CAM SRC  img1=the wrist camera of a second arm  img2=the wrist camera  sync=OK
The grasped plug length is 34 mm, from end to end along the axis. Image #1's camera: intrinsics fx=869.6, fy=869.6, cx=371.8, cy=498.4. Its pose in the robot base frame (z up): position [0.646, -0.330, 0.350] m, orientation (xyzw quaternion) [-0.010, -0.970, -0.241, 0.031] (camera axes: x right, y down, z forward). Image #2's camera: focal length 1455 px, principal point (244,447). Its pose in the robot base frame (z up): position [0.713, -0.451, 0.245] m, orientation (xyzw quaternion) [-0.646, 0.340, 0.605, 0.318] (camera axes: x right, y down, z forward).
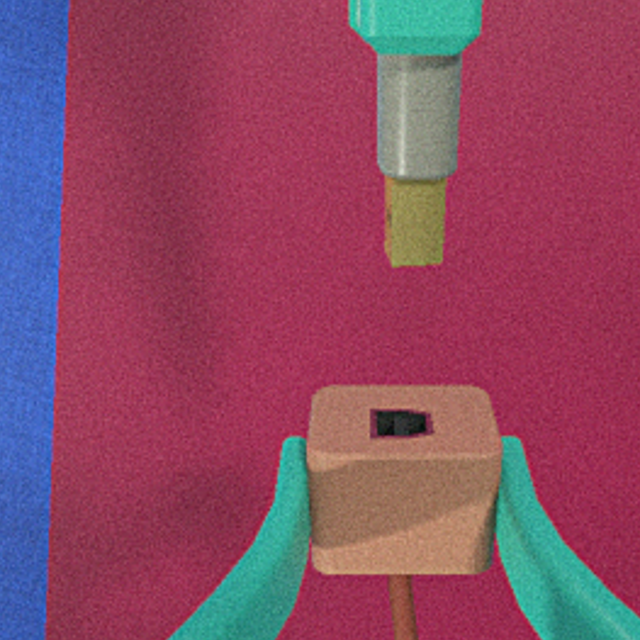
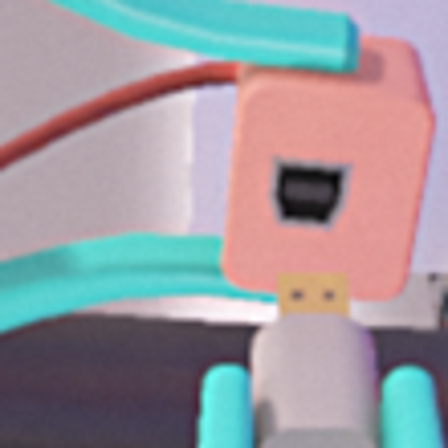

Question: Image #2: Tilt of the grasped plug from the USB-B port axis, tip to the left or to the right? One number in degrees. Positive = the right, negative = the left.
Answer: 0
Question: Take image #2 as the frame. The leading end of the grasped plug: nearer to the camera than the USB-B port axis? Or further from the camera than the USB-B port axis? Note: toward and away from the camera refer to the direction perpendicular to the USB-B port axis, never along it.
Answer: Further
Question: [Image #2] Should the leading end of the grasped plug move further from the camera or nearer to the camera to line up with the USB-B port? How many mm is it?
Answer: Nearer, 1.3 mm
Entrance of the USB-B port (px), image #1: (401,423)
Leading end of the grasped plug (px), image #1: (413,258)
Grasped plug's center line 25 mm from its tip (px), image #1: (418,61)
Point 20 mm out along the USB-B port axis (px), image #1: (403,300)
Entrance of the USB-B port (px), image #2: (308,194)
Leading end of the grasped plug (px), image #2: (310,299)
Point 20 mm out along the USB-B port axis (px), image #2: (311,265)
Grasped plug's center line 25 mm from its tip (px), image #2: (315,417)
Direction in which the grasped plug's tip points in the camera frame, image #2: [0.02, -0.56, 0.83]
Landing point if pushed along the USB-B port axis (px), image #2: (306,203)
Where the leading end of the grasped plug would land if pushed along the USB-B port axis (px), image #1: (409,423)
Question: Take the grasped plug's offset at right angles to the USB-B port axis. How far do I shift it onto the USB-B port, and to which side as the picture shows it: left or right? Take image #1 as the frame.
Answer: 1.3 mm to the left
